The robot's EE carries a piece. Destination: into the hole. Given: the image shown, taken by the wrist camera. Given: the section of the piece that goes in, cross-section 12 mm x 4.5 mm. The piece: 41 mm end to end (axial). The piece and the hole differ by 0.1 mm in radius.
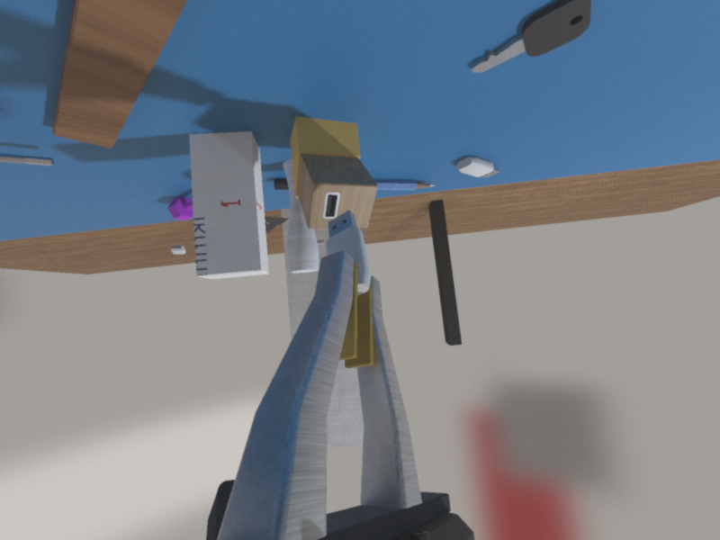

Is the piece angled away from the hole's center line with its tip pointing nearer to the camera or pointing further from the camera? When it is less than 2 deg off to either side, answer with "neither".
Nearer
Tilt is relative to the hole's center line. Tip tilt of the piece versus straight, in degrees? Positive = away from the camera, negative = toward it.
-3°
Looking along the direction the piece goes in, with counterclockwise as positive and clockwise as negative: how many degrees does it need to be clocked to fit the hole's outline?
45°
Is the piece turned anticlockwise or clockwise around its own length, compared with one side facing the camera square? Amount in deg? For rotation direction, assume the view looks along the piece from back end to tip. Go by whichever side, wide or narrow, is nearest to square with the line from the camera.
Anticlockwise, 28 deg
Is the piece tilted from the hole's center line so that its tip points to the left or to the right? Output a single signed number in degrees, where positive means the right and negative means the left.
11
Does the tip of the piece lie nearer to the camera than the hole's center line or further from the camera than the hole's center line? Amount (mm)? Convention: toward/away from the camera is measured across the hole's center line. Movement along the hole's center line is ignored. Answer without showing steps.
Nearer, 0.7 mm
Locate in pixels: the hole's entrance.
(331, 206)
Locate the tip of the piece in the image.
(341, 218)
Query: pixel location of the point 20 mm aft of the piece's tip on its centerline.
(345, 251)
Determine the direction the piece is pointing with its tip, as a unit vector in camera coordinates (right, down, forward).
[-0.14, -0.76, 0.63]
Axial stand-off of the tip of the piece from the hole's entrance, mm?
13.3 mm
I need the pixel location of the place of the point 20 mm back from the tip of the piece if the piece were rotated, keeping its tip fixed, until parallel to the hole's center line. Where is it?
(353, 246)
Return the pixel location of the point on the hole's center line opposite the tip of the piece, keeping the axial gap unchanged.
(338, 221)
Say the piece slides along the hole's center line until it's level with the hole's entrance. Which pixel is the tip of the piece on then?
(333, 203)
